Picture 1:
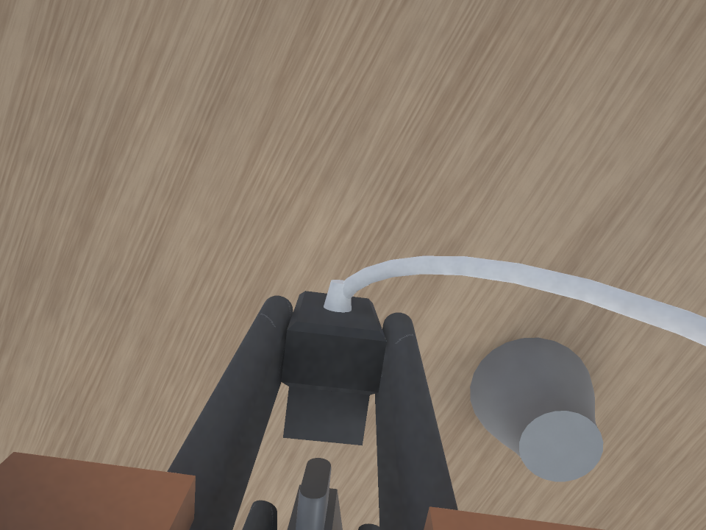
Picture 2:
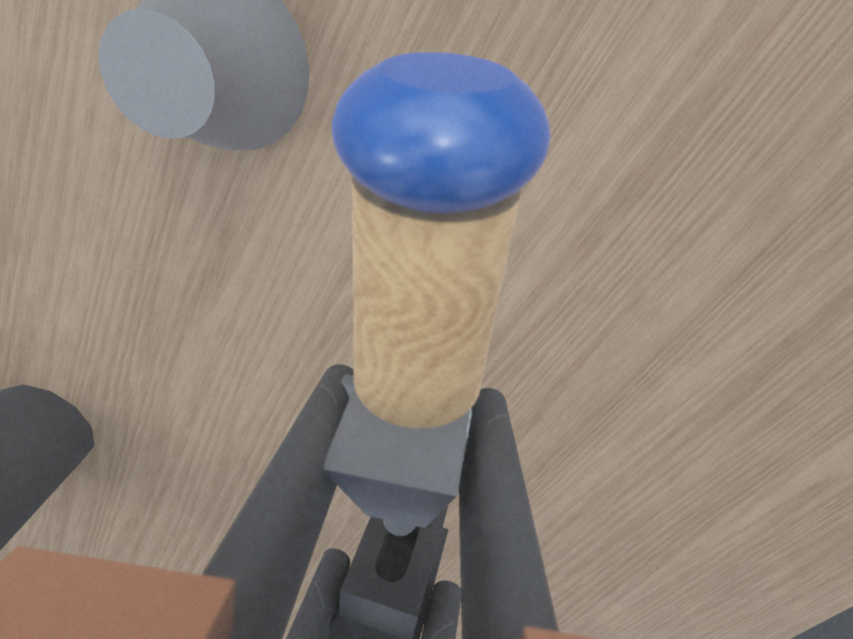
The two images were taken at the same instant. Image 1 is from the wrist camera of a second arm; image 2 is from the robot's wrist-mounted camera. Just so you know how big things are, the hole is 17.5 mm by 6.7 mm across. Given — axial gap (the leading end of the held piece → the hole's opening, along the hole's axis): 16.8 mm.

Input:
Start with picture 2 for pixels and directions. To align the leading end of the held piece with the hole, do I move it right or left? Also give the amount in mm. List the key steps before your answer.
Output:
Tip at [405, 497], hole at [399, 542]
Gap along the axis ≈ 16.8 mm
Pushed straight in, it lands at [397, 544]
Its miss has a component of 1.0 px left
Scale that way ≈ 4.66 px/mm
Offset = 1.0 / 4.66 = 0.2 mm
Answer: right, 0.2 mm

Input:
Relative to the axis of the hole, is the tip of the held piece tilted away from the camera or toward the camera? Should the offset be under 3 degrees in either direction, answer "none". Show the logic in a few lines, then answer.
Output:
Tip at [405, 497]
50 mm back along its center line: [426, 288]
If it were straight, that would be at [442, 282]
The difference has a component of 8.0 px toward the camera
At about 3.85 px/mm, that's 8.0 / 3.85 = 2.1 mm
Its tail end leans asin(2.1 / 50) = 2° that way, so its tip points away from the camera
Answer: none

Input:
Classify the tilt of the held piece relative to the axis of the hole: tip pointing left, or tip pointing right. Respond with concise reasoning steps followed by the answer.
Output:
Tip at [405, 497]
50 mm back along its center line: [426, 288]
If it were straight, that would be at [442, 282]
The difference has a component of 14.2 px left
At about 7.24 px/mm, that's 14.2 / 7.24 = 2.0 mm
Its tail end leans asin(2.0 / 50) = 2° that way, so its tip points right
Answer: right

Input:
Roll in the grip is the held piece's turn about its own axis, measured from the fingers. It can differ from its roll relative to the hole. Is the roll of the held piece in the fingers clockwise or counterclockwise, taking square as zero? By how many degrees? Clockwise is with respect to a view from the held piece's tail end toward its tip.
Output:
clockwise, 5 degrees

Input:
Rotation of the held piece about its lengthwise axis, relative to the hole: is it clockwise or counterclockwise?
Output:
counterclockwise

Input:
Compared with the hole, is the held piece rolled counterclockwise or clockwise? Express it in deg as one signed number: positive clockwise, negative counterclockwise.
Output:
-5
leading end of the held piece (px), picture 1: [316, 476]
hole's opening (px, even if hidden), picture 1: [324, 409]
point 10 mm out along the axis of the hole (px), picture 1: [319, 449]
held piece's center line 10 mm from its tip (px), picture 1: [312, 516]
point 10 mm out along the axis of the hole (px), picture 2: [403, 515]
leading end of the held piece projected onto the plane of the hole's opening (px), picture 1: [325, 410]
